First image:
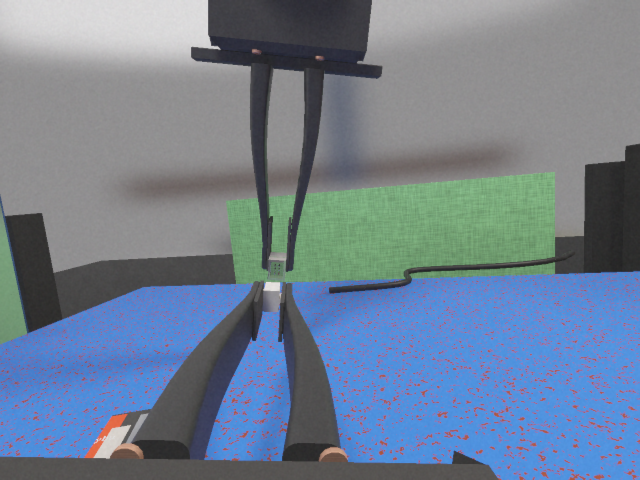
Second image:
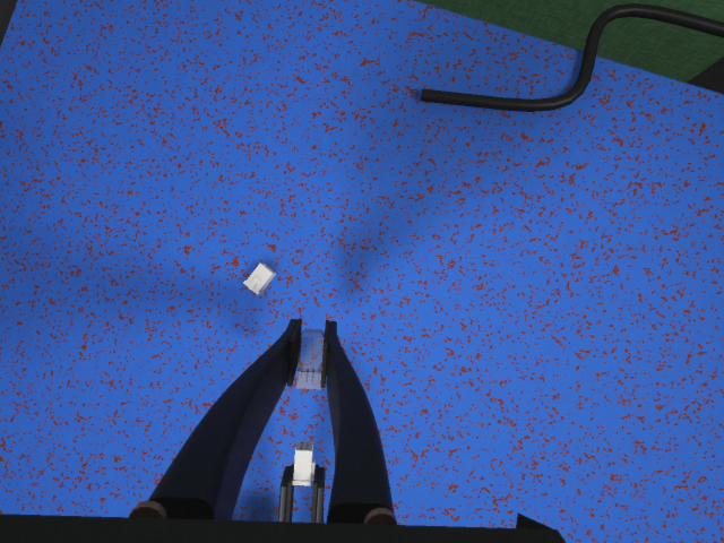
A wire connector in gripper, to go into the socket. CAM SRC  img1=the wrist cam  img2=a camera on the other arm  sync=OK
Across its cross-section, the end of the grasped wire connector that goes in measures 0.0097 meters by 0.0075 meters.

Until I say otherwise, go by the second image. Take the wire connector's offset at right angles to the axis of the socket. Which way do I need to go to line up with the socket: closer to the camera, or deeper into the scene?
Closer to the camera.
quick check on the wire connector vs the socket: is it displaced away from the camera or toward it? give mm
away from the camera, 3.7 mm
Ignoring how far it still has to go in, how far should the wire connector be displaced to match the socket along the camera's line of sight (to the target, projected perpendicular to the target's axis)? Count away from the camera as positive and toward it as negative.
-3.7 mm
